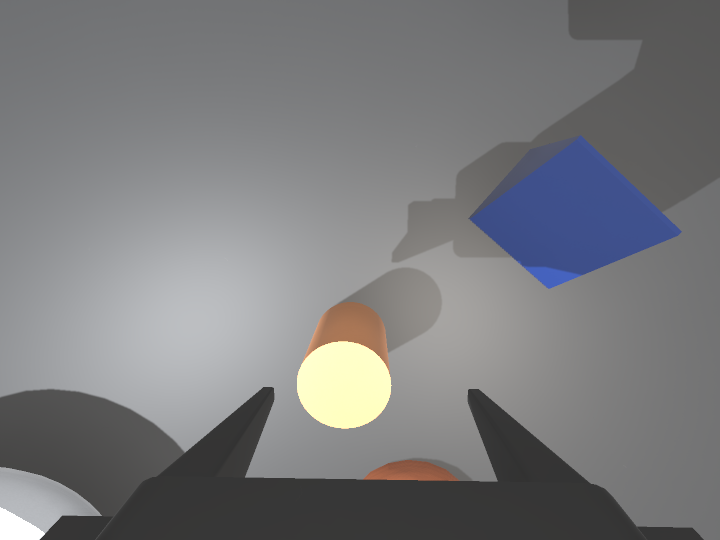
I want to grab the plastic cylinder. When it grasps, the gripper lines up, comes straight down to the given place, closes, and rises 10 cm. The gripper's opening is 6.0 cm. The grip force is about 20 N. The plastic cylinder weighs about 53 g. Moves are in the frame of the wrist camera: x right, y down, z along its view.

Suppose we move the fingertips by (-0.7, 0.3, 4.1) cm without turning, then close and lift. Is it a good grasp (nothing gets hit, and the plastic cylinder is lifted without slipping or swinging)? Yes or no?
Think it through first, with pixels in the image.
Open fingertips: (278, 368) and (421, 369)
Their height above the table: 4.4 cm
Way in: clear.
The fingers overlap it by 1.0 cm from their tips.
Width at the pads: 3.6 cm
Once gripped, the pads press on it head-on.
Weight: about 53 g
Center of mass: (347, 357), 0.2 cm horizontally from the middle of where it's gripped
The pads can hold that.
Answer: Yes

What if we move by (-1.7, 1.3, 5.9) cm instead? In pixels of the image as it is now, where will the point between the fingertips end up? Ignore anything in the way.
(331, 380)

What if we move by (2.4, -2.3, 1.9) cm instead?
(436, 312)

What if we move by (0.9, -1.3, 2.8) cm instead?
(391, 336)
